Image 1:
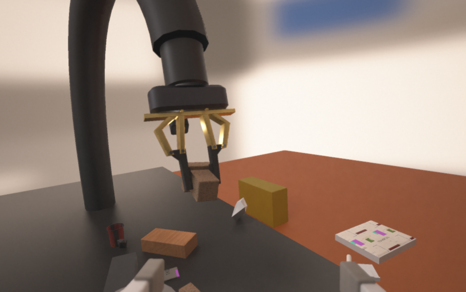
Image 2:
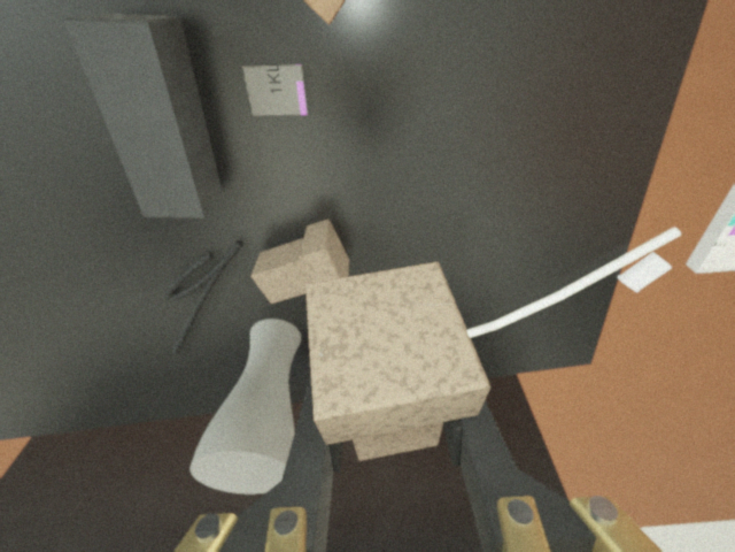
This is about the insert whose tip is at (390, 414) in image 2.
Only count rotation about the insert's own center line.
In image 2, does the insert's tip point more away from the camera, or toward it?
Away
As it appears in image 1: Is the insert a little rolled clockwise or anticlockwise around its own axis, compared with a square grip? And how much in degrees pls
Clockwise, 8°
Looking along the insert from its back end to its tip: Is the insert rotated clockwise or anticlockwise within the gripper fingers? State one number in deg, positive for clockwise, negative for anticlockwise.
-8
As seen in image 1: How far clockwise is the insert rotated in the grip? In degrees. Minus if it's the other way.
8
